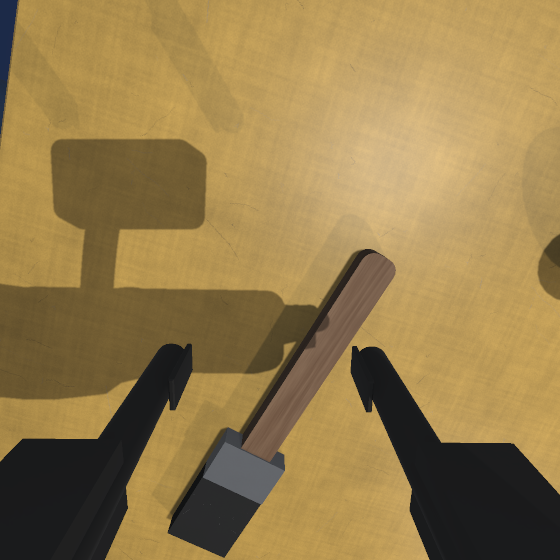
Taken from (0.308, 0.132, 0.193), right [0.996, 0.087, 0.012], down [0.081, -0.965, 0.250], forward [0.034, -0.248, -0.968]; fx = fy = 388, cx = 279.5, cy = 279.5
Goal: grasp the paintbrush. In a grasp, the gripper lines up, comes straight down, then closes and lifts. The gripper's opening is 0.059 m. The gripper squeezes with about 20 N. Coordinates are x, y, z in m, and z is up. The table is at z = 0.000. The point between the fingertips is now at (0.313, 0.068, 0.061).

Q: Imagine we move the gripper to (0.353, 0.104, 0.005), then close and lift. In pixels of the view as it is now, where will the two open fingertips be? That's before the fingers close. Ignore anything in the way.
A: (301, 246) and (420, 248)

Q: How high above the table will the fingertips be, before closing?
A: 0.005 m

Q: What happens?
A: A finger catches its edge, and pushes it aside.
